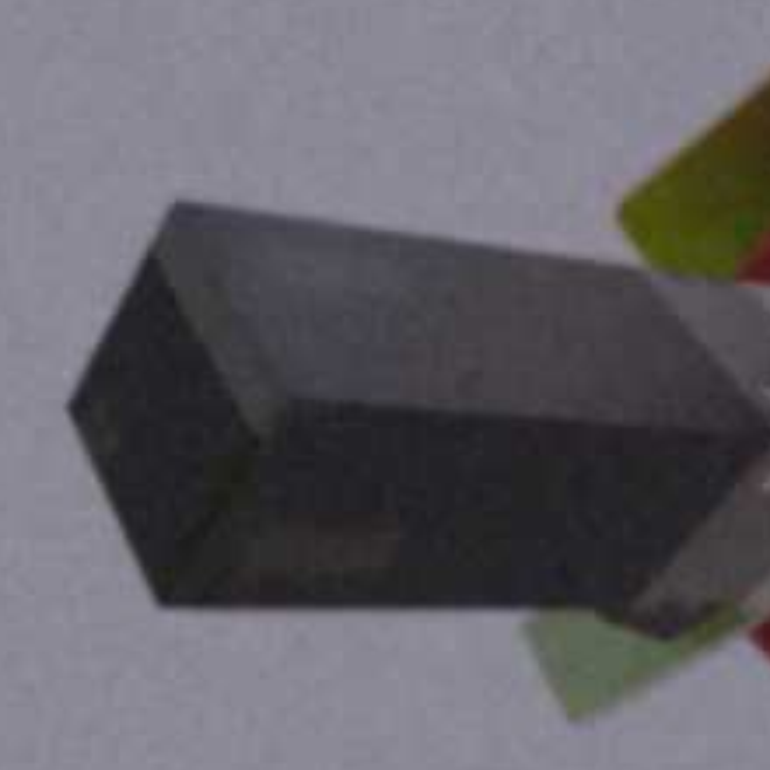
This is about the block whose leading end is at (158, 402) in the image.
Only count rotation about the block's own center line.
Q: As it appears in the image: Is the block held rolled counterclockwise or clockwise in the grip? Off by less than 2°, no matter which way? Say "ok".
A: counterclockwise

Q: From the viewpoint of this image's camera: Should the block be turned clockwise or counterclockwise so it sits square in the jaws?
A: clockwise

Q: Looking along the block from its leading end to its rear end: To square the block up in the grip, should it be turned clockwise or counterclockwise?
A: clockwise

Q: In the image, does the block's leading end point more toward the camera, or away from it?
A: toward

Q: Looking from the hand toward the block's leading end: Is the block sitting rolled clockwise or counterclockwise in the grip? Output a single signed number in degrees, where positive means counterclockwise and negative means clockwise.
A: -12
